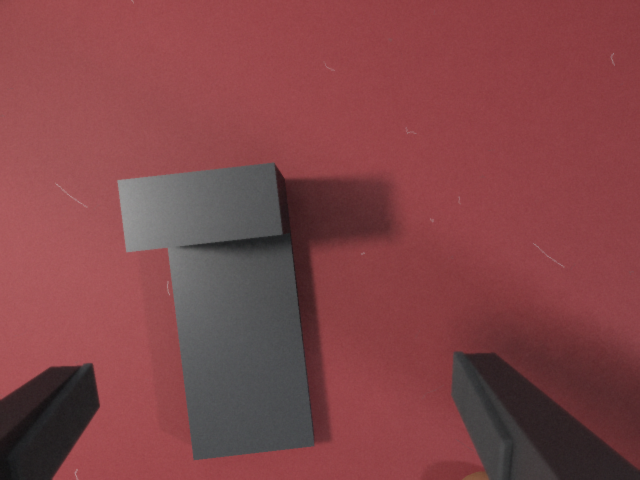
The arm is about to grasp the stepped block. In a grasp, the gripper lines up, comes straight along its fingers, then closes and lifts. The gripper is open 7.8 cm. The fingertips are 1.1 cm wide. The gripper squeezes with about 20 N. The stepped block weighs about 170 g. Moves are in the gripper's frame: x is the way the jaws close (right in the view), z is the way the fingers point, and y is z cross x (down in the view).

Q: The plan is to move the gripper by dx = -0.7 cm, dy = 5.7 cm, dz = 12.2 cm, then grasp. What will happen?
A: The fingers miss it, and close on air.

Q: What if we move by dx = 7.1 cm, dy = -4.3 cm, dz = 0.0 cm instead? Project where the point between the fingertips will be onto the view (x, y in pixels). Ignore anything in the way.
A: [623, 175]

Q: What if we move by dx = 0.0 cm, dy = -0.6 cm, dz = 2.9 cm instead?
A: [281, 302]

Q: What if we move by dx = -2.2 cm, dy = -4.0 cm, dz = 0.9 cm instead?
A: [163, 197]

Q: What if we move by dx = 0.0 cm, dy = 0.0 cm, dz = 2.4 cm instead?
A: [281, 329]

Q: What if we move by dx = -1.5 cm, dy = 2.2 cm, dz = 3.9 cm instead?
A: [239, 375]

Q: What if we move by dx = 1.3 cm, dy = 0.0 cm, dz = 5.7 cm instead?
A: [327, 282]

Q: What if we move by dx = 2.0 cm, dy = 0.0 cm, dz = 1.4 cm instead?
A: [359, 345]
